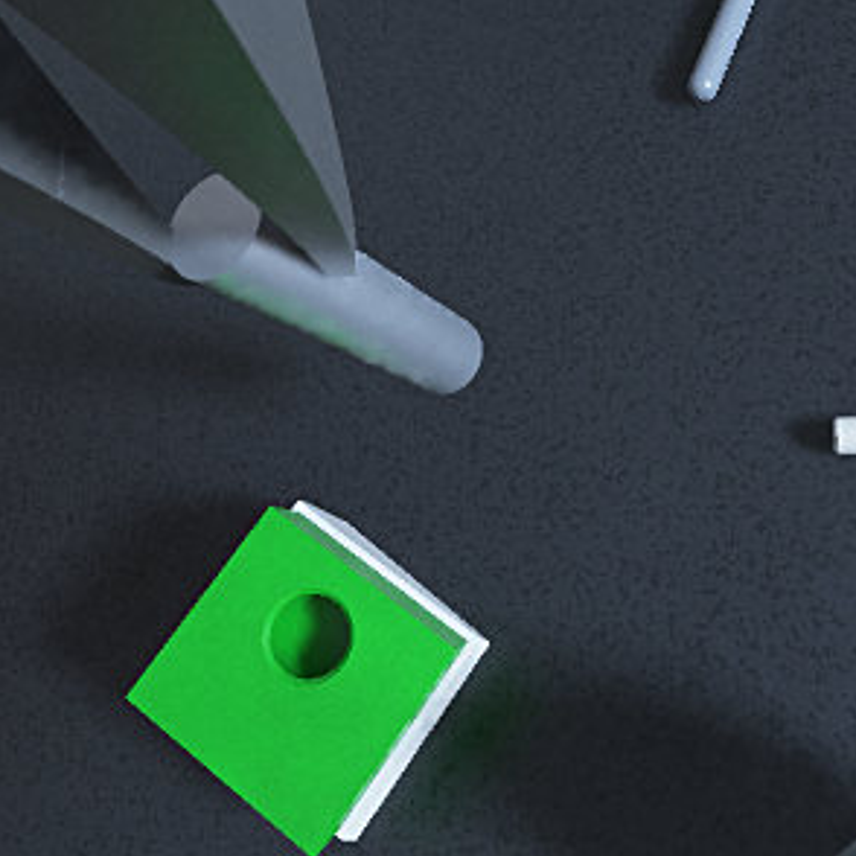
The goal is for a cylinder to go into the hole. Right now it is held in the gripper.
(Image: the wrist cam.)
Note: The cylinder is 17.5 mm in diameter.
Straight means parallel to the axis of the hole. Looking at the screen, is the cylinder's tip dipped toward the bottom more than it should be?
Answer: Yes
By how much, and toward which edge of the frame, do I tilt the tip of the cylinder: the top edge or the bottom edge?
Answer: 4° toward the top edge
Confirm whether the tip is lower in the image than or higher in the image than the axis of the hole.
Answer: higher
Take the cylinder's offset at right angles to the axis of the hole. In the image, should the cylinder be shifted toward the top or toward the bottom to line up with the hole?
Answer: Toward the bottom
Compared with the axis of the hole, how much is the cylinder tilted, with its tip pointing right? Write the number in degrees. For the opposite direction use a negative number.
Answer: 20
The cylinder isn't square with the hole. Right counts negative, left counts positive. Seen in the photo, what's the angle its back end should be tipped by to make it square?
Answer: -20°
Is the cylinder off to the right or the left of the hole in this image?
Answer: The right
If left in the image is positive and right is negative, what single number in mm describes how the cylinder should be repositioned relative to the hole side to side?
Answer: +30 mm
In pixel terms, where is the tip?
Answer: (446, 355)
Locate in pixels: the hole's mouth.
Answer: (308, 636)
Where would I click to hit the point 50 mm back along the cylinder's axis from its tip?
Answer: (308, 278)
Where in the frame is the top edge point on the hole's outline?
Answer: (310, 593)
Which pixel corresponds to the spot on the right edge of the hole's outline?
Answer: (348, 636)
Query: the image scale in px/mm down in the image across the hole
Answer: 4.9
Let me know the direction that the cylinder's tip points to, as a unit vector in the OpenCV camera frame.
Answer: [0.39, 0.30, 0.87]
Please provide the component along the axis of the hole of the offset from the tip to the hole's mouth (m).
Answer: 0.012 m
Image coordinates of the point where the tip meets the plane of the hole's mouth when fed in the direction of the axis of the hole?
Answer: (453, 366)
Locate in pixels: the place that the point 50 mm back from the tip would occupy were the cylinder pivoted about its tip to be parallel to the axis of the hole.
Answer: (405, 288)
